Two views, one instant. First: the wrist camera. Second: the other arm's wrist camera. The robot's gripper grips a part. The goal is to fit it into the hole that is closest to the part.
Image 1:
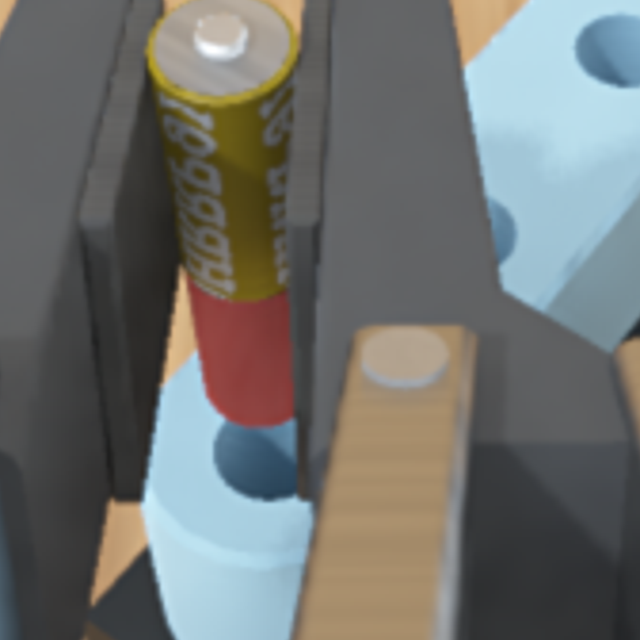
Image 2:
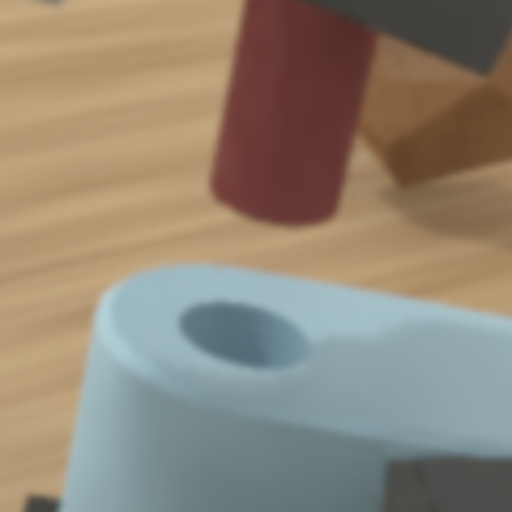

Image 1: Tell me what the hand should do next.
It's lined up and straight, so push it straight in.
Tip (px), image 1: (262, 378)
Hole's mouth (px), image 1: (272, 448)
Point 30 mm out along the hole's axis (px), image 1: (250, 256)
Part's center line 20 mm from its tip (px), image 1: (246, 246)
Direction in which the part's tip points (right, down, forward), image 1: [0.00, 0.59, 0.80]
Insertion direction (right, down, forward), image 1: [0.01, 0.61, 0.79]
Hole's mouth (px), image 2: (244, 334)
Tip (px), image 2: (272, 200)
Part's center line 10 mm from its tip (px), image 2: (297, 85)
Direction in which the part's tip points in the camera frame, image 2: [-0.15, 0.75, 0.64]
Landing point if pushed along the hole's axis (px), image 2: (241, 334)
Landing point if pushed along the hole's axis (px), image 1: (270, 451)

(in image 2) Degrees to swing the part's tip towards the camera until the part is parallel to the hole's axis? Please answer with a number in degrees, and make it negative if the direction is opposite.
1
